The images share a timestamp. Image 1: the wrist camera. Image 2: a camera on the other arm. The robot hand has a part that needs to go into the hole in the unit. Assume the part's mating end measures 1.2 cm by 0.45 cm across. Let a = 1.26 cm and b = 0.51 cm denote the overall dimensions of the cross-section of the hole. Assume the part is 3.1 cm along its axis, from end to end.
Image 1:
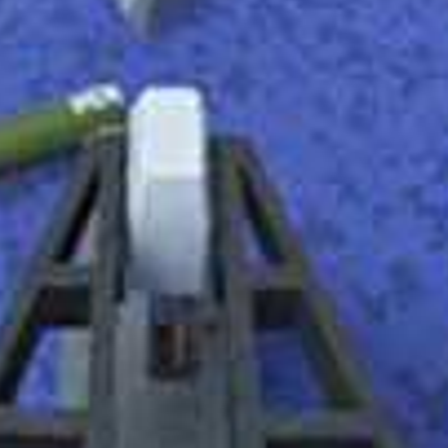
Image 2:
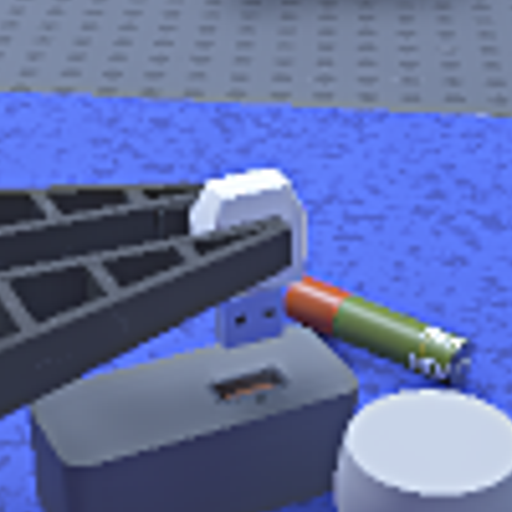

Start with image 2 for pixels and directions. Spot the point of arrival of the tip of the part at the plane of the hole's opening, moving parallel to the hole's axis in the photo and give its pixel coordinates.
x=250, y=380

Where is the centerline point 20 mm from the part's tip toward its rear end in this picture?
x=248, y=241

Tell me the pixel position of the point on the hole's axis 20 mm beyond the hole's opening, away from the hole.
x=247, y=291

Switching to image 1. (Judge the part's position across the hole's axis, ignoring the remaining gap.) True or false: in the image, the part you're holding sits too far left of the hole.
True

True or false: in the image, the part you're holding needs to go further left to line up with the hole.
False

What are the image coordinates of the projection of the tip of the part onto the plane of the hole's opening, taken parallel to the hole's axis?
x=164, y=321

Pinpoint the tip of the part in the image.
x=165, y=283

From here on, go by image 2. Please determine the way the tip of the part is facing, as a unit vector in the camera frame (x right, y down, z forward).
[-0.01, 0.84, 0.55]

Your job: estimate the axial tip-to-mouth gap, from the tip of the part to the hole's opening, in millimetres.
9.4

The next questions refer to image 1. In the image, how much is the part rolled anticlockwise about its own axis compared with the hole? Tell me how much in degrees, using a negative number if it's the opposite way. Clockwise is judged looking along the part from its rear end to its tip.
0

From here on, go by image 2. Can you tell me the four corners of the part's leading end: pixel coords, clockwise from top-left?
x=214, y=339, x=274, y=324, x=284, y=335, x=224, y=351

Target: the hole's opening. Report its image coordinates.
x=248, y=384

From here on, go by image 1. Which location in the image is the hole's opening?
x=173, y=328

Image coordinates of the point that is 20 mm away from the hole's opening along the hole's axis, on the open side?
x=177, y=242

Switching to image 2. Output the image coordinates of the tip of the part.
x=249, y=337

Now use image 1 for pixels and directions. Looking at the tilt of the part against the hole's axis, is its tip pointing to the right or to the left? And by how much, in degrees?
0°
